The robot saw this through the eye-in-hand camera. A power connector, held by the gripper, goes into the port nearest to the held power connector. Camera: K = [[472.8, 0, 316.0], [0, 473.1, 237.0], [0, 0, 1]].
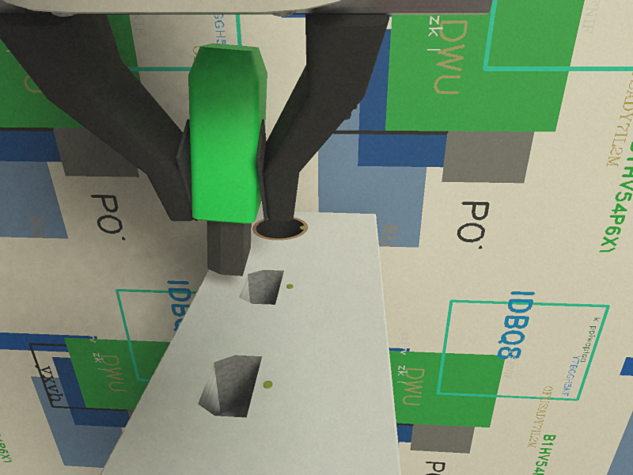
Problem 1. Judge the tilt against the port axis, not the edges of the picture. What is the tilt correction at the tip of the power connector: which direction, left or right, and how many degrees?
Right, 5°
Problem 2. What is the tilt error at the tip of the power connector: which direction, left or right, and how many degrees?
Left, 5°
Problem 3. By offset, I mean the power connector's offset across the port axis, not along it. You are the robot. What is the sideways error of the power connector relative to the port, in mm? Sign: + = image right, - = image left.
-8.5 mm
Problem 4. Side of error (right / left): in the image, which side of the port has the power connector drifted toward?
Left
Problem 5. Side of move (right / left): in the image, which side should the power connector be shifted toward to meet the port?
Right
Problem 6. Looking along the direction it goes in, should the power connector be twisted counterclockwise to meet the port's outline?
No.
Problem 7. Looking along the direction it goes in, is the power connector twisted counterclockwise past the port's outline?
Yes.
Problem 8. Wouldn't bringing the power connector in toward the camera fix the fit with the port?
Yes
